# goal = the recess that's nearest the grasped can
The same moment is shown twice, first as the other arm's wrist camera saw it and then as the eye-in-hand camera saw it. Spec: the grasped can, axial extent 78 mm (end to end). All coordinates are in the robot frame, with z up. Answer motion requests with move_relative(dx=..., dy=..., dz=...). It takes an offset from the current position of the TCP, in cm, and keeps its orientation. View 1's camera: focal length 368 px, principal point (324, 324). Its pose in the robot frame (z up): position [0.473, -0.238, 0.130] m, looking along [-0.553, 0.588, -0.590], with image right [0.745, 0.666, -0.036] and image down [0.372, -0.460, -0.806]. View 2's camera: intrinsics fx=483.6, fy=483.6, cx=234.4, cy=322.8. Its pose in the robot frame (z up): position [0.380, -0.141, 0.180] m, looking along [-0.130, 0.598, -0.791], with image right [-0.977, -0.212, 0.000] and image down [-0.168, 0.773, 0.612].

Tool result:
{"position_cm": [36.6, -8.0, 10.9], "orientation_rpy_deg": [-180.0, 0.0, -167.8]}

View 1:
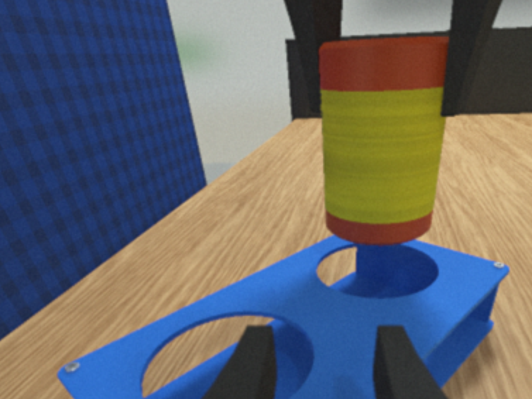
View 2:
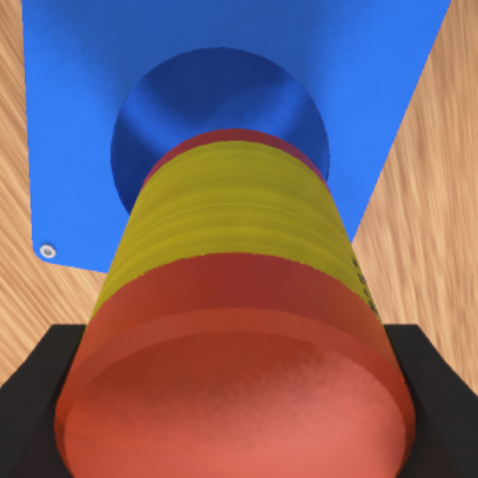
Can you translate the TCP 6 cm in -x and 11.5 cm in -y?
move_relative(dx=-6.0, dy=-11.5, dz=0.0)
